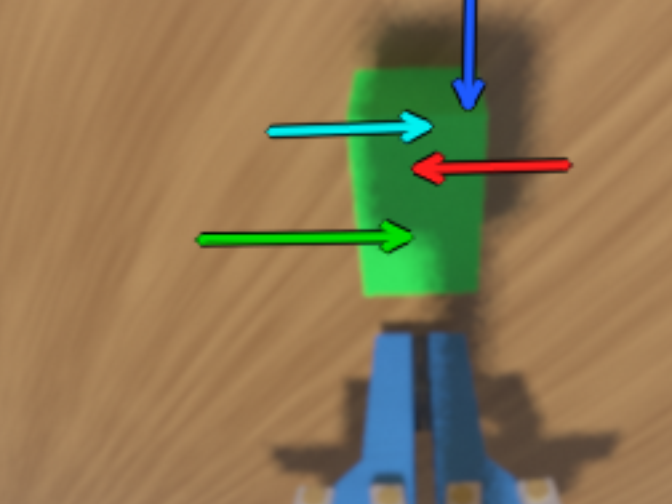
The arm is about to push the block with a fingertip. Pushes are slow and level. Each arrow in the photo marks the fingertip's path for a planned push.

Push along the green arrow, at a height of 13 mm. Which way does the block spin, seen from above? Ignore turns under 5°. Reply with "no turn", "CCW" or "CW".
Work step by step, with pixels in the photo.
The push goes from (201, 239) to (406, 236).
In the photo, it goes mostly right.
The center of mass is at (418, 184). Projected to the push's height, it's at (418, 192).
The push's line passes below the center of mass.
Pushing right, below the center of mass, turns it counterclockwise.
Answer: CCW
